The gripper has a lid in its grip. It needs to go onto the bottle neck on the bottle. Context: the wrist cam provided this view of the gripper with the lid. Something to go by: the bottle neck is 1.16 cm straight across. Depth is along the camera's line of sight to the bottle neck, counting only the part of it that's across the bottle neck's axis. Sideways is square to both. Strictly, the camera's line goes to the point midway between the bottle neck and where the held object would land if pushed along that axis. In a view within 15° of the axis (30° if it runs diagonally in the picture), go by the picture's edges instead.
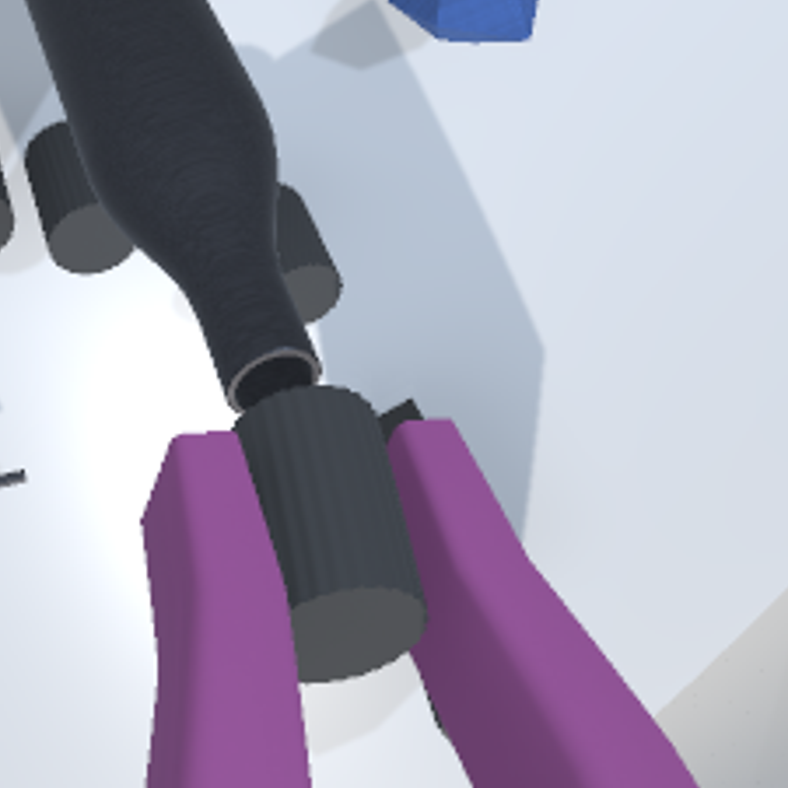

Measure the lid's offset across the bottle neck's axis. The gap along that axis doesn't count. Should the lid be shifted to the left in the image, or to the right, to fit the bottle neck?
It should be shifted to the left.
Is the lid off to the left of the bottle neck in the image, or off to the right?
It's off to the right.
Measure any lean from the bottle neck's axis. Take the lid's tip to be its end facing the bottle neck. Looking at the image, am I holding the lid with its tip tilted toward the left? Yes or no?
No
